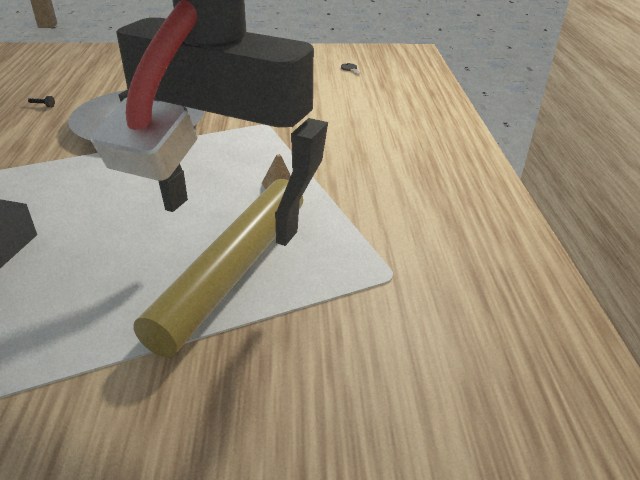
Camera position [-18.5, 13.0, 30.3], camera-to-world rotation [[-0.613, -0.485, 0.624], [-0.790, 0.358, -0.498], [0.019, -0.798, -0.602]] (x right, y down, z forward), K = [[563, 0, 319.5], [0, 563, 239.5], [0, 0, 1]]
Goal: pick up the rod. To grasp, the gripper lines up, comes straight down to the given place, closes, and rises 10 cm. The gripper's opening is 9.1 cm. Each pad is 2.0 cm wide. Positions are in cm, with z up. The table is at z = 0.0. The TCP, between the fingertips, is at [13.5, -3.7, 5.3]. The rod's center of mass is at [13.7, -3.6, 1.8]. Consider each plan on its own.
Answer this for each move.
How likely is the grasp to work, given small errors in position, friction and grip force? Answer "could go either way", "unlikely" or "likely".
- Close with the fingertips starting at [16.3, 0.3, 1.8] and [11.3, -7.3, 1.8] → could go either way
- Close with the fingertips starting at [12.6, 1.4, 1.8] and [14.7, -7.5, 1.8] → unlikely
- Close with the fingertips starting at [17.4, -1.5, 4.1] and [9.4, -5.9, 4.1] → unlikely
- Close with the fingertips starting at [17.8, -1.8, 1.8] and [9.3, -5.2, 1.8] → likely
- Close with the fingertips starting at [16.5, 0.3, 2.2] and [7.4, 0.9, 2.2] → unlikely
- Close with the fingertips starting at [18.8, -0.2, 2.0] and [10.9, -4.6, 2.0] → likely
